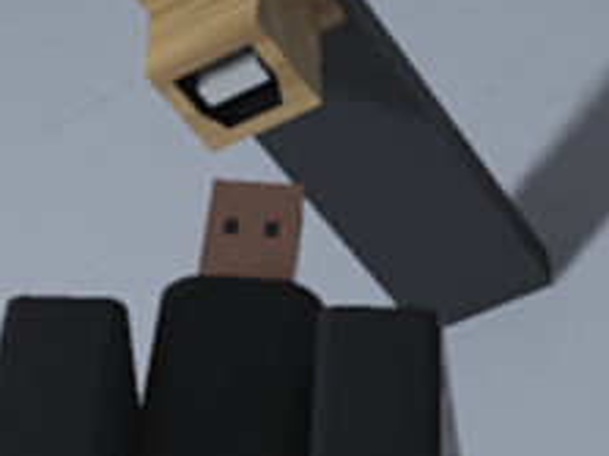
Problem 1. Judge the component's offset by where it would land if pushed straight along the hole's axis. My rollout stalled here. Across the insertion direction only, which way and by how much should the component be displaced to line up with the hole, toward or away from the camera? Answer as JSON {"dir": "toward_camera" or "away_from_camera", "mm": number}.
{"dir": "toward_camera", "mm": 3.3}

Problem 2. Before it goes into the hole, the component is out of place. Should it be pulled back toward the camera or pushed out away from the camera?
Pulled back

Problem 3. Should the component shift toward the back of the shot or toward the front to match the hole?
Toward the front

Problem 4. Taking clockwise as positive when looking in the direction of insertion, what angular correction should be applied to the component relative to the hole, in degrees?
-31°

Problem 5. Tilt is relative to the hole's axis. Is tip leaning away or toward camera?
toward

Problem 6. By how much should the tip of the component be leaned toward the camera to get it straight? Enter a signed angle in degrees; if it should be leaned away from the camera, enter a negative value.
-3°

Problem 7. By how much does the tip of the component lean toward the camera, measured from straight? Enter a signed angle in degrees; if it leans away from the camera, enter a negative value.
3°

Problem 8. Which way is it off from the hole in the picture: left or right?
Right

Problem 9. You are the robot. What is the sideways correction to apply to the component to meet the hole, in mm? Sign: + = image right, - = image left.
-2.4 mm

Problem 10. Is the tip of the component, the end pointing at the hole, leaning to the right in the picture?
Yes

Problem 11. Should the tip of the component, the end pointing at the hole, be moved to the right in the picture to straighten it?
No
